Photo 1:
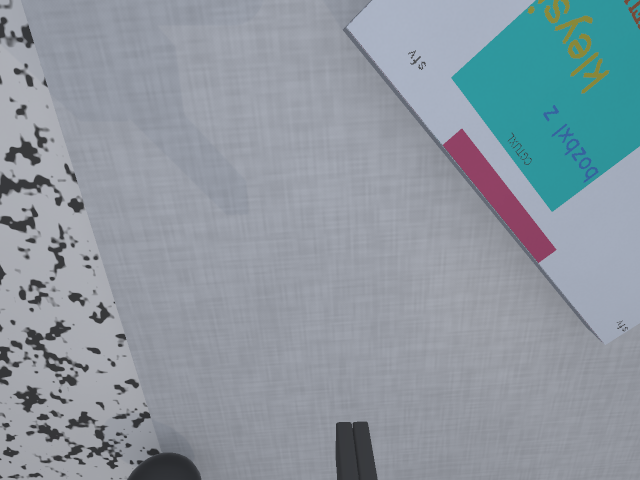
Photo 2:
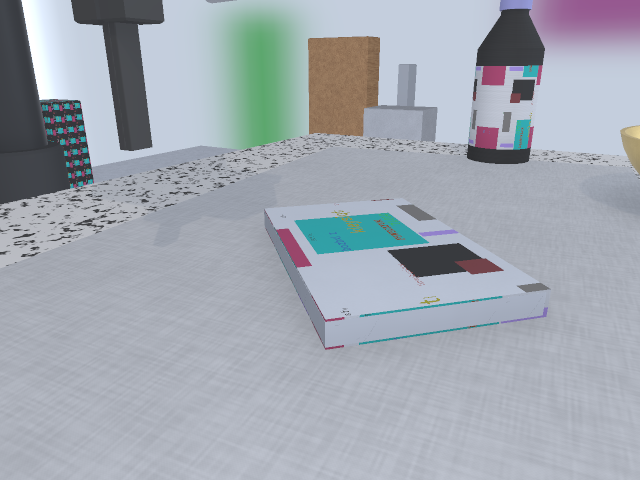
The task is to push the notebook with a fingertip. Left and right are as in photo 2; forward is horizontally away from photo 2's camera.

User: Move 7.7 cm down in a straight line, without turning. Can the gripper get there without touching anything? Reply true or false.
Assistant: false
